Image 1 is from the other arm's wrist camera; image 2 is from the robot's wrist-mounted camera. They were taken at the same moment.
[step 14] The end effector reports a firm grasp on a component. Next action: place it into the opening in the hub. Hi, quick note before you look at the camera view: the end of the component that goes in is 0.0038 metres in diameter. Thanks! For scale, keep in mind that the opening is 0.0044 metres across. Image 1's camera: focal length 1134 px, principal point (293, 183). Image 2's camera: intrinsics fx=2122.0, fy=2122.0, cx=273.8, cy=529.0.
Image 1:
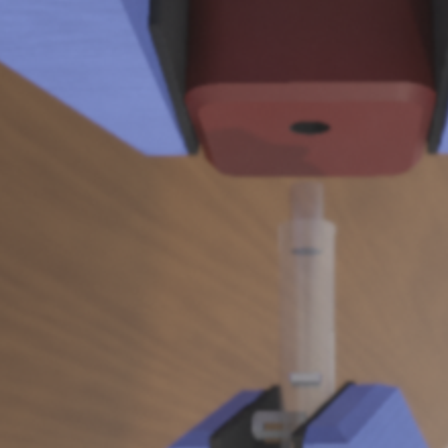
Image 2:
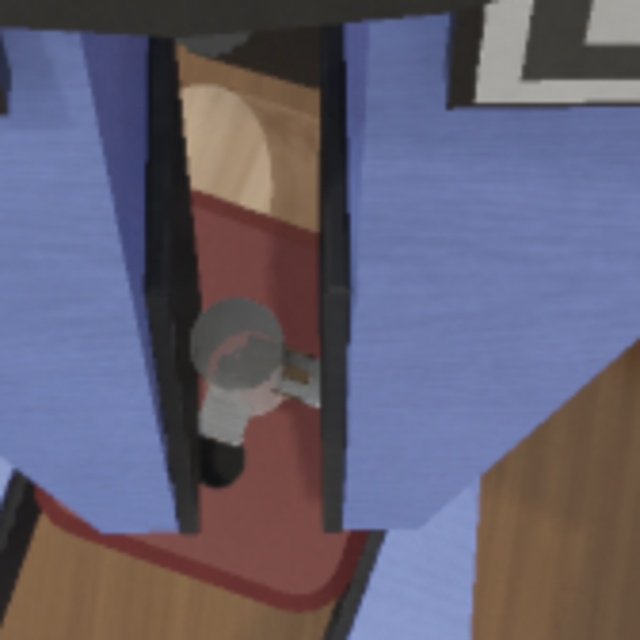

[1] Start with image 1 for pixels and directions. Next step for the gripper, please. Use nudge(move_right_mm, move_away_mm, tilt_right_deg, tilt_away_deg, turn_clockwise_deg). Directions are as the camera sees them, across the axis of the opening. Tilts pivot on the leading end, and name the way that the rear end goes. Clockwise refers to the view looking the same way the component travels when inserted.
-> nudge(0.3, -6.8, 0, 0, 0)
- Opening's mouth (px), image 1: (309, 128)
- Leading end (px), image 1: (306, 185)
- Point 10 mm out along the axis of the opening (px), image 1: (309, 215)
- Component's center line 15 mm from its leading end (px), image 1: (306, 315)
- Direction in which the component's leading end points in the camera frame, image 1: [0.00, -0.96, 0.29]
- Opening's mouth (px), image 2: (216, 459)
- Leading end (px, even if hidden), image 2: (250, 377)
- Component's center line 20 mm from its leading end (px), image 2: (244, 362)
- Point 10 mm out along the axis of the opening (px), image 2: (211, 458)
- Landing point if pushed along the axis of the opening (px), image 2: (251, 380)
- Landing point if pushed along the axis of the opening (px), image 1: (306, 147)

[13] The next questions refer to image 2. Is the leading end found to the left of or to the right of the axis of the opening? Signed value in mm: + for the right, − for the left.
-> 2.7

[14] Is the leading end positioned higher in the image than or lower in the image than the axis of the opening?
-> Higher

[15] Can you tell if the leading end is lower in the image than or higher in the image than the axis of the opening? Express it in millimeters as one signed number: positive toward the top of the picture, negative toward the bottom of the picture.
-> 6.2
